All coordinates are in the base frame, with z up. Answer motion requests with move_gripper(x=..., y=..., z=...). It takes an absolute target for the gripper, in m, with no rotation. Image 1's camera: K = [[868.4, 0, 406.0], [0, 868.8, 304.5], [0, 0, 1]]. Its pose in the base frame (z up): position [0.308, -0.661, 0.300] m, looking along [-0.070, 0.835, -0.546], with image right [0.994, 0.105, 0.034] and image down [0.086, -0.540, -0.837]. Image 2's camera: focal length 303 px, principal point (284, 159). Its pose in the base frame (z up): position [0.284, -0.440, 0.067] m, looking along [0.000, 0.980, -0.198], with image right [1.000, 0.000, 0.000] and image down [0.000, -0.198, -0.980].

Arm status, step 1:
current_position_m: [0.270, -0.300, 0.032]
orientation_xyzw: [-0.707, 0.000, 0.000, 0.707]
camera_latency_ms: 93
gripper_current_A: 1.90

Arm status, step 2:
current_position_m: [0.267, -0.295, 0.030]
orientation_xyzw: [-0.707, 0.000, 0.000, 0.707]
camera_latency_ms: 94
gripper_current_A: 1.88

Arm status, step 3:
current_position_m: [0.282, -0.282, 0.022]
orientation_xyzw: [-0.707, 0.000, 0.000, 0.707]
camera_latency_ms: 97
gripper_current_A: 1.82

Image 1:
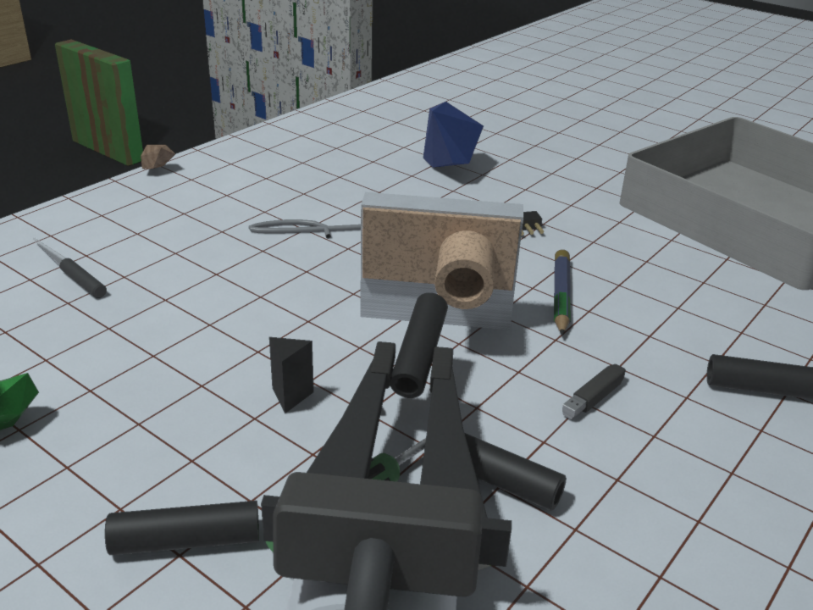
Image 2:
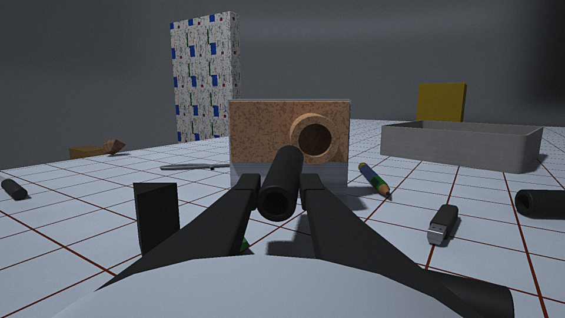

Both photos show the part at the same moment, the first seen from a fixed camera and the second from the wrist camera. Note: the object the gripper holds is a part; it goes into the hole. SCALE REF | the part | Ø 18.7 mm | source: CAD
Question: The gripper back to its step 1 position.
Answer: move_gripper(x=0.270, y=-0.300, z=0.032)
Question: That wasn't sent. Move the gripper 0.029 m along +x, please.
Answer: move_gripper(x=0.311, y=-0.282, z=0.022)
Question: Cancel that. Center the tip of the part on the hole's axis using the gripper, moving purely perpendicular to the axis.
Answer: move_gripper(x=0.299, y=-0.282, z=0.033)
